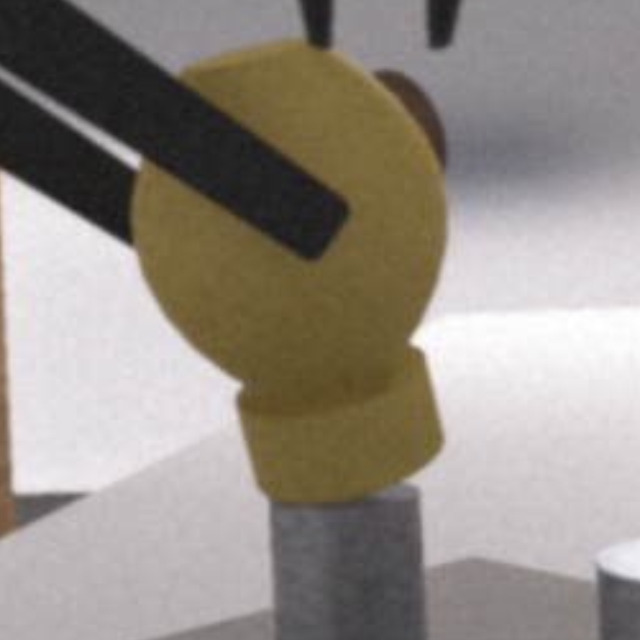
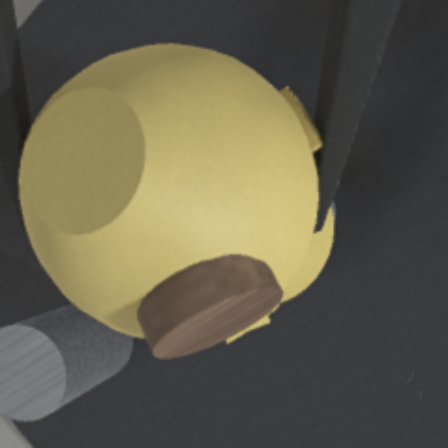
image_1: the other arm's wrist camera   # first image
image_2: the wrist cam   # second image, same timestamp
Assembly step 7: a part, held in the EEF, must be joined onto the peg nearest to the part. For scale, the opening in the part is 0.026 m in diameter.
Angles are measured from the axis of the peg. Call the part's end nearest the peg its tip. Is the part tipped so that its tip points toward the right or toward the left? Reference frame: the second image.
Its tip points toward the right.
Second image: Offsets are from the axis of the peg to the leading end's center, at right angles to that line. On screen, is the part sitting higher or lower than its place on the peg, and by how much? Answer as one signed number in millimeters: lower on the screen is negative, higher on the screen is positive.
-1.5 mm
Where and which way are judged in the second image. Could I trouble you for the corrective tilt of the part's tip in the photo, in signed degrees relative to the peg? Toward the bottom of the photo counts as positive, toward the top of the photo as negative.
-12°
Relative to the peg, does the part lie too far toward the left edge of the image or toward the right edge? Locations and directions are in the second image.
It lies too far toward the right edge.
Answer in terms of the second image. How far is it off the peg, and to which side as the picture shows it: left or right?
2.6 mm to the right
